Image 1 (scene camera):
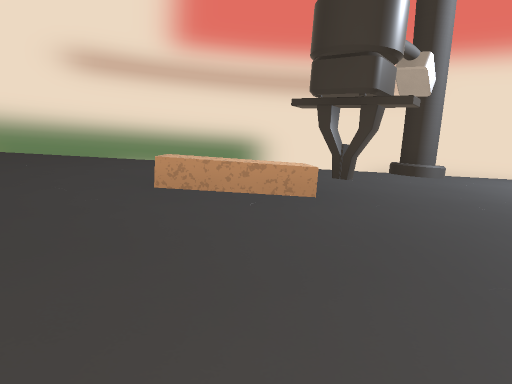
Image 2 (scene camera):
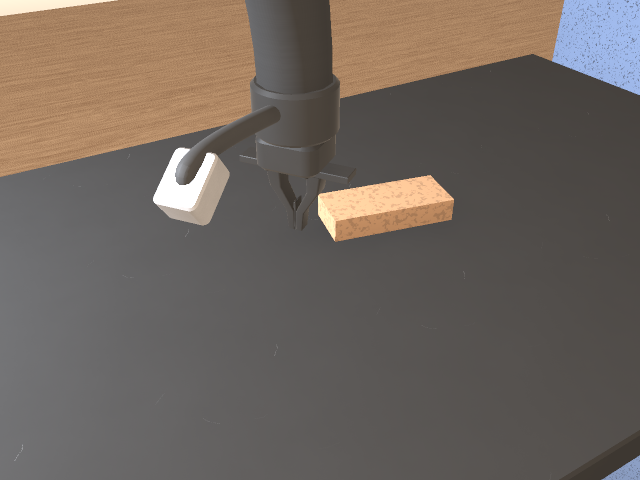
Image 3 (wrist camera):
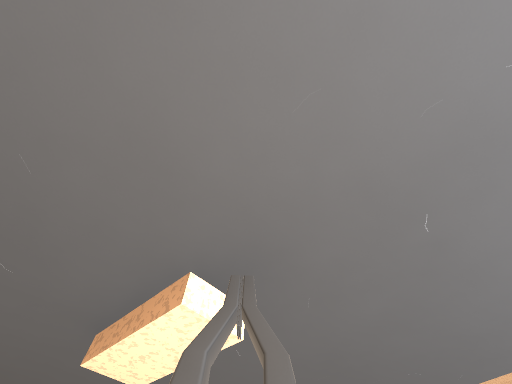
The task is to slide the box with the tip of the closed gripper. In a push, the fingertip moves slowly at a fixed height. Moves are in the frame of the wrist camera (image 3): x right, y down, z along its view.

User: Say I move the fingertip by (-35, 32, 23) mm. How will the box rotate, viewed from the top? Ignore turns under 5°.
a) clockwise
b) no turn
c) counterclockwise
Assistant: b

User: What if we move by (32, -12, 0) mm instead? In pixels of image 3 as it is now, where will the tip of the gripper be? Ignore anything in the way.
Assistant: (300, 260)

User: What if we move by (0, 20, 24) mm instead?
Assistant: (244, 300)

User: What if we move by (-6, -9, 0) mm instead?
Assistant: (231, 266)

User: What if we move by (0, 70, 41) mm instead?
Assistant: (245, 363)

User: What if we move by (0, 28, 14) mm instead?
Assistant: (243, 321)
